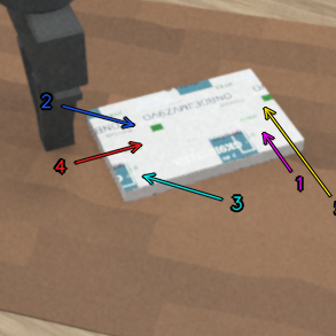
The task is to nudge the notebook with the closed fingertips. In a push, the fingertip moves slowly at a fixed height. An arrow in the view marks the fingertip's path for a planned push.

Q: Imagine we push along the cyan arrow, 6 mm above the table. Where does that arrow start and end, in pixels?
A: From (221, 199) to (144, 176)

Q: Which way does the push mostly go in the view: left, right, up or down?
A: left

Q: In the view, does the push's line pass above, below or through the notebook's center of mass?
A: Below it

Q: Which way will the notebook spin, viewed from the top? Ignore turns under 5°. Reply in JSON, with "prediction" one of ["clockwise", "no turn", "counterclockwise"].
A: {"prediction": "clockwise"}
